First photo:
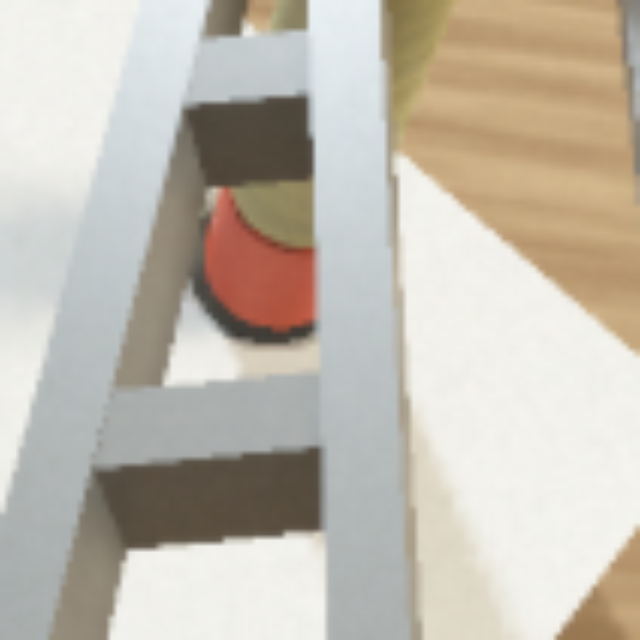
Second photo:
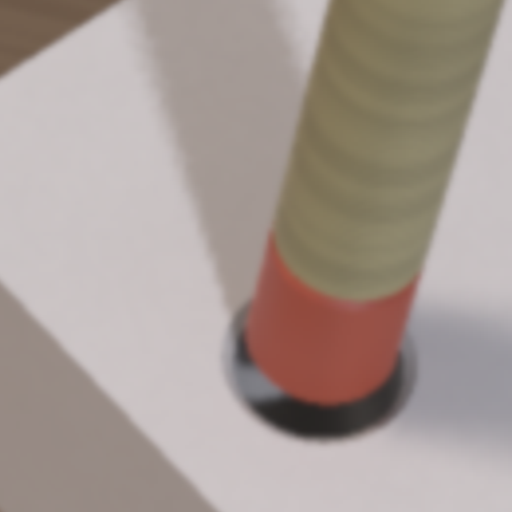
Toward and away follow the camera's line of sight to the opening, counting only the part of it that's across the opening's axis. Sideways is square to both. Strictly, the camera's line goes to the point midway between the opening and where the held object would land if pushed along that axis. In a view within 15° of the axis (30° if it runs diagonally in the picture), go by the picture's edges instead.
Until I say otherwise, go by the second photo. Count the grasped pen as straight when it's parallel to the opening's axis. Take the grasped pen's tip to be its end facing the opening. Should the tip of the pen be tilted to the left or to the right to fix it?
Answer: The tip should be tilted to the right.
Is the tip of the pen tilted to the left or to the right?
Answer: The tip is tilted to the left.
